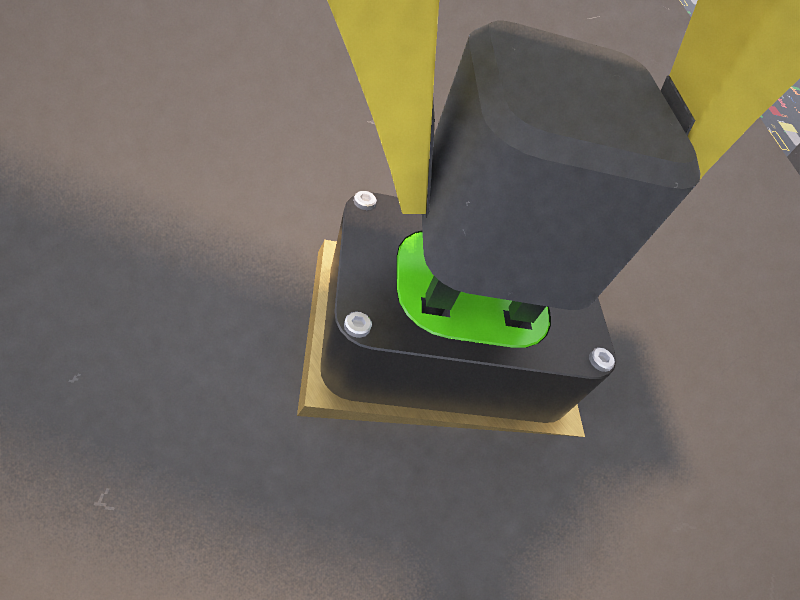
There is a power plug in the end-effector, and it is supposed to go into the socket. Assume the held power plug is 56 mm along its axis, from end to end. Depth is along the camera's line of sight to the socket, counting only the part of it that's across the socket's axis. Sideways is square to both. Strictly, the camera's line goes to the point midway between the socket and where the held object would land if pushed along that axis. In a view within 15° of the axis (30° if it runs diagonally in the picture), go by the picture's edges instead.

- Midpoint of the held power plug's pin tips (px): (475, 280)
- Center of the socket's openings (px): (473, 284)
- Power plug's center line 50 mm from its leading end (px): (570, 113)
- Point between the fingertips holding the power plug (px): (530, 194)
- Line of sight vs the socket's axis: 46°
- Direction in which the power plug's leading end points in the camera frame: [-0.25, 0.60, 0.76]
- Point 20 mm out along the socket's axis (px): (504, 231)
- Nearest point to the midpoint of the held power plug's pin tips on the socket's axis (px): (476, 280)
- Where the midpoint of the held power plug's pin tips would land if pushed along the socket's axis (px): (473, 284)
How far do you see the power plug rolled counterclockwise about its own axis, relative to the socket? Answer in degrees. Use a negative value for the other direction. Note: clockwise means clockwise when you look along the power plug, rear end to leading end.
0
